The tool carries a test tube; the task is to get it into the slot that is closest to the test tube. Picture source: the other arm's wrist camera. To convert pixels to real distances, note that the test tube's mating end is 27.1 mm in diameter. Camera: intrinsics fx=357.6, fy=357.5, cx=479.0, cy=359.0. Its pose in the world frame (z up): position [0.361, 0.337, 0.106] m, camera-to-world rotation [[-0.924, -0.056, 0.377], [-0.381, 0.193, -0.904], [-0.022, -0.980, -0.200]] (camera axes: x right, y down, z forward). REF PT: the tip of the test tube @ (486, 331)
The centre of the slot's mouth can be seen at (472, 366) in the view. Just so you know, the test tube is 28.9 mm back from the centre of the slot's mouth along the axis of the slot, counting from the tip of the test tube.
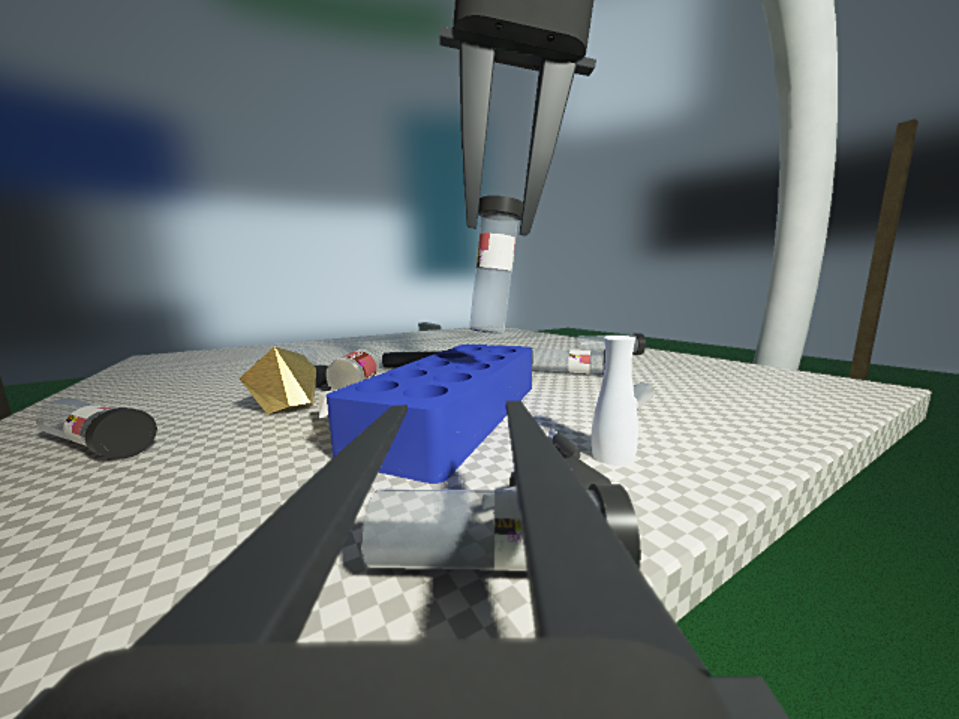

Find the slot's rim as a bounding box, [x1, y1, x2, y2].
[455, 362, 490, 370]
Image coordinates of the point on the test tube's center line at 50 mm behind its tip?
(494, 264)
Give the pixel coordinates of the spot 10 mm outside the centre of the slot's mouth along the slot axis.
(472, 354)
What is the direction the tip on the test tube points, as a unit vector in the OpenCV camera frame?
[-0.11, 0.98, 0.18]
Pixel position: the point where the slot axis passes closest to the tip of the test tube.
(471, 330)
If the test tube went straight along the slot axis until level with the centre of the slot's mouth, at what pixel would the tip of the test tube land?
(487, 367)
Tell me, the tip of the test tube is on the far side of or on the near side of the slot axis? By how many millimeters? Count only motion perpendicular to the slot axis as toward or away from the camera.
Can't tell exactly from this view: probably between 12.0 mm to the near side and 11.0 mm to the far side. I'd look again from closer, or from another side.
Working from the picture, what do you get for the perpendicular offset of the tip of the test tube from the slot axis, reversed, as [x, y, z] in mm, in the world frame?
[12.5, -0.5, 0.0]
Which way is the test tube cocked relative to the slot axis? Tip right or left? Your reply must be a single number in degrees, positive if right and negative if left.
-8
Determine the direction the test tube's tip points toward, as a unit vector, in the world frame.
[0.11, 0.07, -0.99]
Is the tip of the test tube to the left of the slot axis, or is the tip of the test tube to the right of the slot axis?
right
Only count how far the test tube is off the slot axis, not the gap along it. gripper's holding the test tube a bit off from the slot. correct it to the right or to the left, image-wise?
to the left
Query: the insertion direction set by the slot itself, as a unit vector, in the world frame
[0.00, 0.00, -1.00]
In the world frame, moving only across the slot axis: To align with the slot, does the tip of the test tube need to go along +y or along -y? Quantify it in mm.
Unclear from this view: somewhere between 10.0 mm -y and 2.0 mm +y. I'd look again from closer, or from another side.
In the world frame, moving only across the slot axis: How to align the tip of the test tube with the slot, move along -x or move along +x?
+x
